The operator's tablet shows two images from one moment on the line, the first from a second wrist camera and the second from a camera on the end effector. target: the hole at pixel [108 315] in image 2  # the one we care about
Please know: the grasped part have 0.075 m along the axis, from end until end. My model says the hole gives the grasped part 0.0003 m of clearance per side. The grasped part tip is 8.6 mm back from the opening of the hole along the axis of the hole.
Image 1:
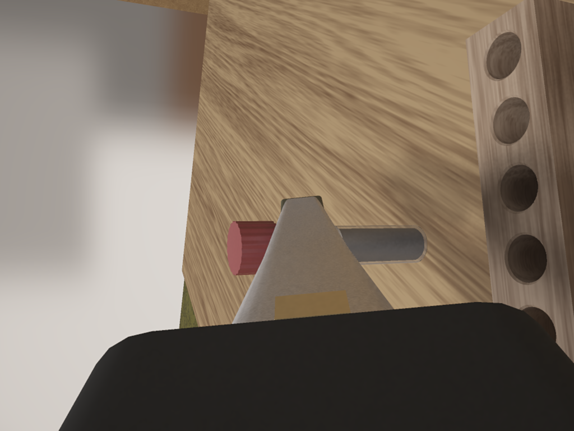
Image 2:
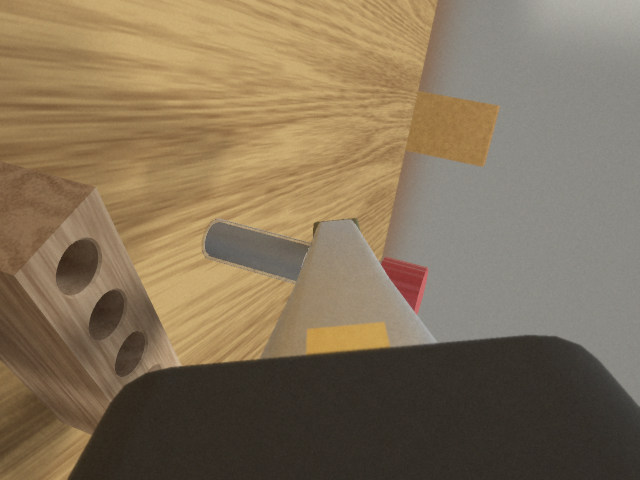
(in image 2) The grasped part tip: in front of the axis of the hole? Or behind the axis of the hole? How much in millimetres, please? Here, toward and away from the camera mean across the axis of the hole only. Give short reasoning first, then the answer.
Image 2: tip at [211, 238], hole at [108, 315]
Image 1: tip at [417, 243], hole at [524, 258]
Let g be the gap along the axis, d the offset away from image 2's camera, and s the offset downward in image 2
s ≈ -33.1 mm
In image 2 it looks 21.2 mm out along the axis: 0.84 g + 0.54 d + 0.06 s = 21.2
In image 1 it looks -7.0 mm across the axis (down is positive): -0.84 d - 0.54 s = -7.0
Solving: g = 8.6 mm, d = 29.6 mm
Final answer: Behind, 29.6 mm
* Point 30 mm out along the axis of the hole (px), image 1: [448, 260]
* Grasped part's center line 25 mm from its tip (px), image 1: [361, 245]
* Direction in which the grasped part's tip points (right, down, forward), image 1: [0.93, 0.00, 0.37]
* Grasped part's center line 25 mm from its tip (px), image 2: [276, 256]
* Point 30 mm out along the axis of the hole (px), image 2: [197, 346]
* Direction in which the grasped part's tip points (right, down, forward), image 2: [-0.93, -0.24, 0.28]
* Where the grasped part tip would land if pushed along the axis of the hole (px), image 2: [190, 232]
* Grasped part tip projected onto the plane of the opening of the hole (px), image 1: [434, 243]
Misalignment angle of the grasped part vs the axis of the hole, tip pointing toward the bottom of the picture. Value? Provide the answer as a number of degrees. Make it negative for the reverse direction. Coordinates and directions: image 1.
0
